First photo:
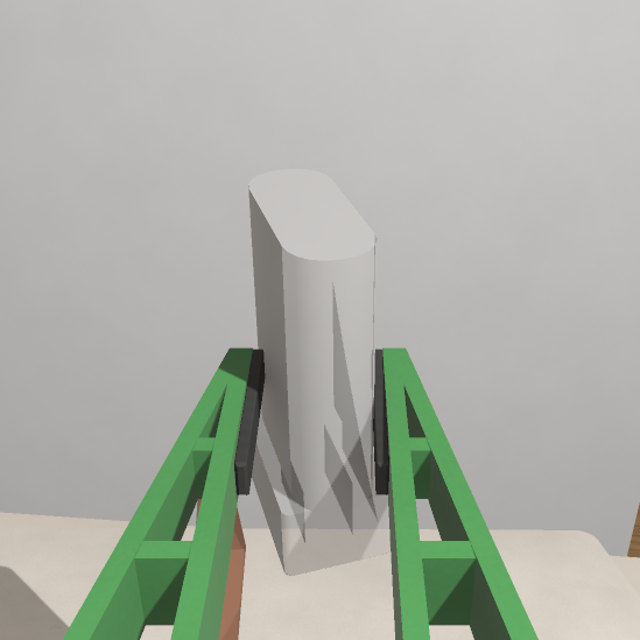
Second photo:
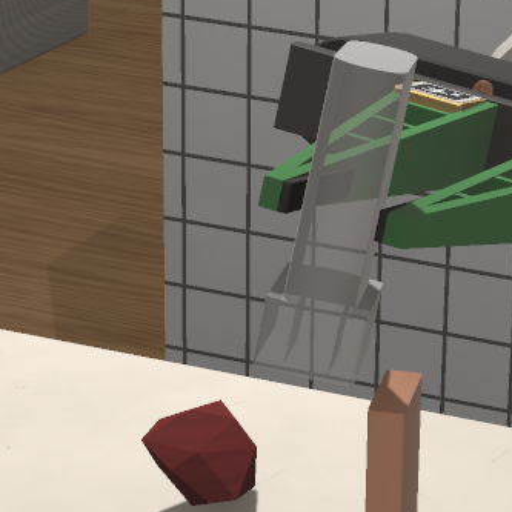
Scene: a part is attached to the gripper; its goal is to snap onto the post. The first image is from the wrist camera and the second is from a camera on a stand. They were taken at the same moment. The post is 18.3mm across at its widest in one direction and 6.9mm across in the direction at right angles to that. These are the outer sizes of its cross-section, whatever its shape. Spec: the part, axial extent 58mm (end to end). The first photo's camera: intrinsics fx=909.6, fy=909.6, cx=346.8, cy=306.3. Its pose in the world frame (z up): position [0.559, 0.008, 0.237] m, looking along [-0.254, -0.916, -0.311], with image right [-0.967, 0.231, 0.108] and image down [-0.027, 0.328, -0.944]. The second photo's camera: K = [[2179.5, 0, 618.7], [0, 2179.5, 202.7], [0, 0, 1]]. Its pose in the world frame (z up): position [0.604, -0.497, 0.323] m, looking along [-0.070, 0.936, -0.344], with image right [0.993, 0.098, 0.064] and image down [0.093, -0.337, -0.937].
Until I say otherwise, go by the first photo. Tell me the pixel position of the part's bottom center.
[315, 506]
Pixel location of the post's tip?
[220, 520]
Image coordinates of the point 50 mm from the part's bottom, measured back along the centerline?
[309, 259]
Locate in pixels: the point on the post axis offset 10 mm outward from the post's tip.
[224, 471]
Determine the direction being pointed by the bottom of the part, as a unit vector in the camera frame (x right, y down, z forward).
[0.00, 0.86, 0.50]
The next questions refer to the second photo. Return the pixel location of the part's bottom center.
[312, 357]
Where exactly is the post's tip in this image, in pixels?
[395, 391]
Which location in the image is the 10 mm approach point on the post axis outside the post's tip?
[397, 342]
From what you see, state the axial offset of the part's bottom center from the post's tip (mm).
3.9 mm
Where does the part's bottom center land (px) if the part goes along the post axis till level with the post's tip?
[311, 376]
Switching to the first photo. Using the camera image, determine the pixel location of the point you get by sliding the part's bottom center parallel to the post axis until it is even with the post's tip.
[313, 525]
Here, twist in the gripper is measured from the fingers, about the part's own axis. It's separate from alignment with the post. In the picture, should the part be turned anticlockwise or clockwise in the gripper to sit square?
clockwise
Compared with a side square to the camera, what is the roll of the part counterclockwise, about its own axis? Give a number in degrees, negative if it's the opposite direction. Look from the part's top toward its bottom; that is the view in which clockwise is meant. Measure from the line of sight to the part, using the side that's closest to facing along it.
15
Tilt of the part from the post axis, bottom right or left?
Right
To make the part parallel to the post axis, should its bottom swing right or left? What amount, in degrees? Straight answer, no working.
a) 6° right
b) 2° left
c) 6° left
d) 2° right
c
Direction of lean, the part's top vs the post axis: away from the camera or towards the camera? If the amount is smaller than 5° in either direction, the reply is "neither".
Towards
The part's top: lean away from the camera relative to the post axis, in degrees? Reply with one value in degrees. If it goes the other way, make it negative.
-12
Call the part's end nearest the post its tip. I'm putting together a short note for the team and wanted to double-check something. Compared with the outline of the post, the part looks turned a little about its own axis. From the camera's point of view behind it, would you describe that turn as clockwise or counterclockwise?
Counterclockwise
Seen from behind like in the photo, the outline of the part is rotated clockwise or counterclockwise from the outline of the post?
counterclockwise
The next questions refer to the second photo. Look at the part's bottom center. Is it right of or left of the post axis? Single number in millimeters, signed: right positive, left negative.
-15.6
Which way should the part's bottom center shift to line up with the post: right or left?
Right
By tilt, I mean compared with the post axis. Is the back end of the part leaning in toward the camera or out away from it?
away
